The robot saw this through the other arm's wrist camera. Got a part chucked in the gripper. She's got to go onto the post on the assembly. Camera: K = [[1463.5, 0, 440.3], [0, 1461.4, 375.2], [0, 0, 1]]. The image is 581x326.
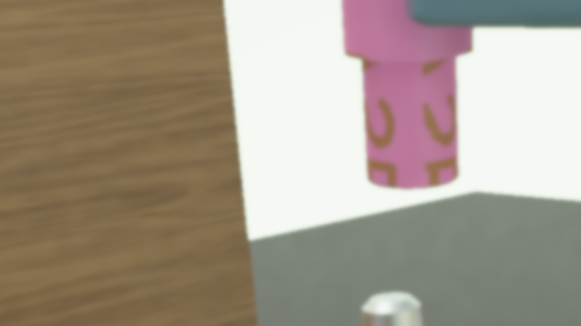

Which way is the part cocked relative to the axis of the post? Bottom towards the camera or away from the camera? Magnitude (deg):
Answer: Away, 6.0°
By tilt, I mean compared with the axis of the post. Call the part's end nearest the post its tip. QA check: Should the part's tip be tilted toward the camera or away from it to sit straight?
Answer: The tip should be tilted 6.0° toward the camera.
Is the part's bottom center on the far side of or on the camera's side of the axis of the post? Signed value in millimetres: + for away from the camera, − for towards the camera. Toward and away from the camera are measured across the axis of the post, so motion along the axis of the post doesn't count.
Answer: 0.7
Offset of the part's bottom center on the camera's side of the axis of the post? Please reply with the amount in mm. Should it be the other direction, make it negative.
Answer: -0.7
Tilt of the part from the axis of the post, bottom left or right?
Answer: Left
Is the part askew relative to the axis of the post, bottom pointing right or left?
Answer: Left
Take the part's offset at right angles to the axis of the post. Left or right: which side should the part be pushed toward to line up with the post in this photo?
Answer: left
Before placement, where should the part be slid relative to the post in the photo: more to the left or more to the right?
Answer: It should be slid more to the left.
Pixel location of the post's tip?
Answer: (390, 297)
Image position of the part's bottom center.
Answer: (413, 179)
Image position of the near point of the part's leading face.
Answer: (414, 190)
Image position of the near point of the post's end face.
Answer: (390, 302)
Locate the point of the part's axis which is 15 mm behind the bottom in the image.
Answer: (408, 48)
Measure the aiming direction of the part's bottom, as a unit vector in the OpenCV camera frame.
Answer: [0.03, 0.93, 0.37]
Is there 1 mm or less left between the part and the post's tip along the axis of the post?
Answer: No
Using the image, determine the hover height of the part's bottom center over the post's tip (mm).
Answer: 13.7 mm
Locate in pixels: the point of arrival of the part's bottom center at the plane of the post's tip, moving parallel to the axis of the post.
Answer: (421, 294)
